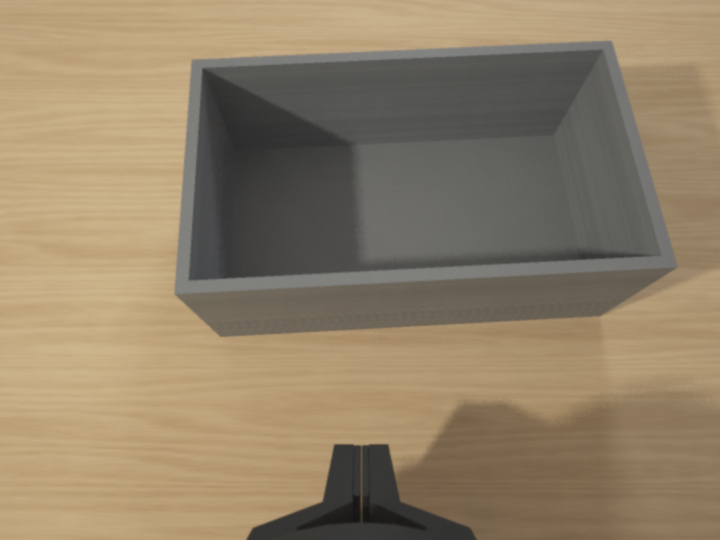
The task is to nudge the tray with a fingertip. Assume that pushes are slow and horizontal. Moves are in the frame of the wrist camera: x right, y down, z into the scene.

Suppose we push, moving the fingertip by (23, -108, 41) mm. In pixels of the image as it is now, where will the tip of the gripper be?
(423, 145)

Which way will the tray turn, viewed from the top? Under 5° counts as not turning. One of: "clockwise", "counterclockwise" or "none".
none
